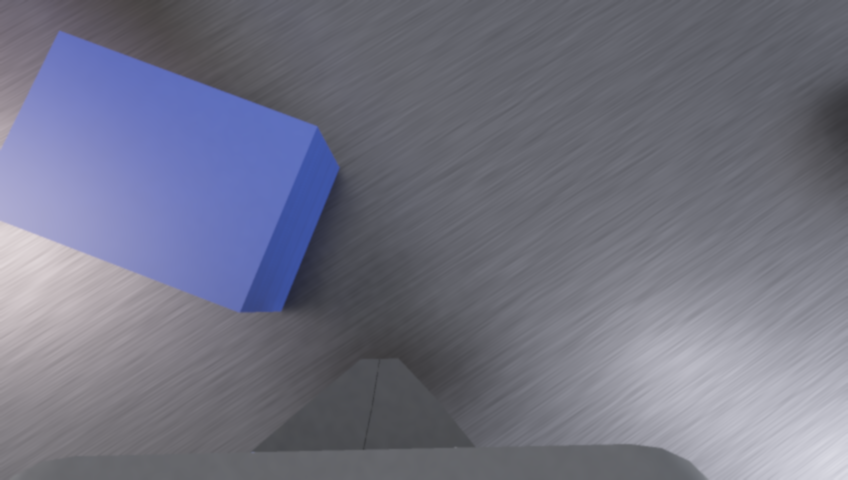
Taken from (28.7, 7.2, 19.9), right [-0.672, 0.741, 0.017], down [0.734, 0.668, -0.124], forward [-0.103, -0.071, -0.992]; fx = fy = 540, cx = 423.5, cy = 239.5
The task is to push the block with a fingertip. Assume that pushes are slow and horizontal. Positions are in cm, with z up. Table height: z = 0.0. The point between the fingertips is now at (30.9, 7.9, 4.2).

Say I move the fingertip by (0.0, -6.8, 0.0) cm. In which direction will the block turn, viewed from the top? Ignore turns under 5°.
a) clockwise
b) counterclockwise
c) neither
c

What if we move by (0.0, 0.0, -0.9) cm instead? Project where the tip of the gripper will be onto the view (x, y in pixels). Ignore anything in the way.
(382, 378)

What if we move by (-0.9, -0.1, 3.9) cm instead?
(395, 374)
